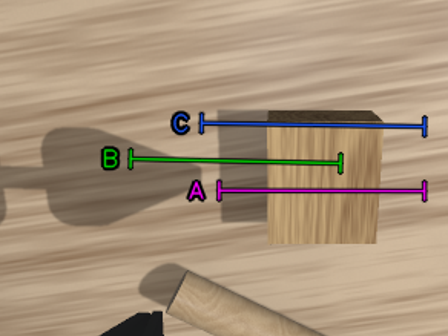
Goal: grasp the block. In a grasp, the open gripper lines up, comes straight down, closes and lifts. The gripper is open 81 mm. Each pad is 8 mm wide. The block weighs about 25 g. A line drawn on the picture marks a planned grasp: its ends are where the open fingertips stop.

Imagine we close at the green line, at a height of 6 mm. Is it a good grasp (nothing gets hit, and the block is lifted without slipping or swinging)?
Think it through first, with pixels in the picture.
Open fingertips: (130, 158) and (340, 163)
Way in: a finger hits the block at (351, 166).
Answer: No.
